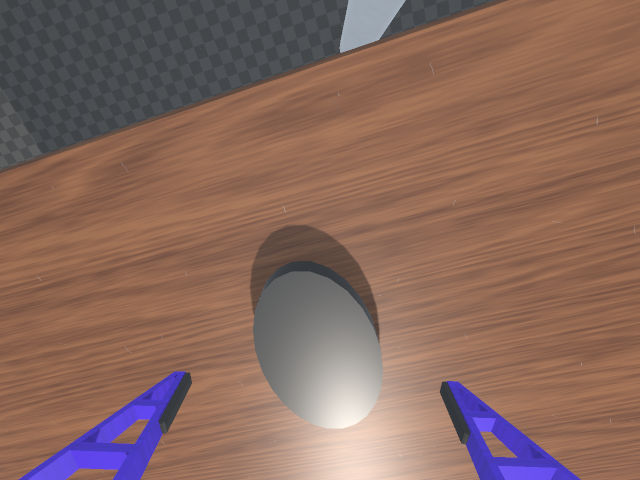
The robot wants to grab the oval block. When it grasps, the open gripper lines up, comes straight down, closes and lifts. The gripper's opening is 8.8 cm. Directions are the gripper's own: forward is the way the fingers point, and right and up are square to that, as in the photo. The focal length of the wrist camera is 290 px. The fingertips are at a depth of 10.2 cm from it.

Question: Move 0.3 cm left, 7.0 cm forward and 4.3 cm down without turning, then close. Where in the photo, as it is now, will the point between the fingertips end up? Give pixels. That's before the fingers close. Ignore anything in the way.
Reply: [312, 339]

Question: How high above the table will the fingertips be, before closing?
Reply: 0.5 cm

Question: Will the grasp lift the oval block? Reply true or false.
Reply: true

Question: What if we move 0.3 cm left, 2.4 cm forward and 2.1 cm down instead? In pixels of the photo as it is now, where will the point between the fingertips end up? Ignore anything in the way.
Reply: [309, 371]

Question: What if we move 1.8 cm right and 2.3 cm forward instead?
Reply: [359, 338]

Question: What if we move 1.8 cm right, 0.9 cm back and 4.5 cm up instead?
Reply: [388, 287]
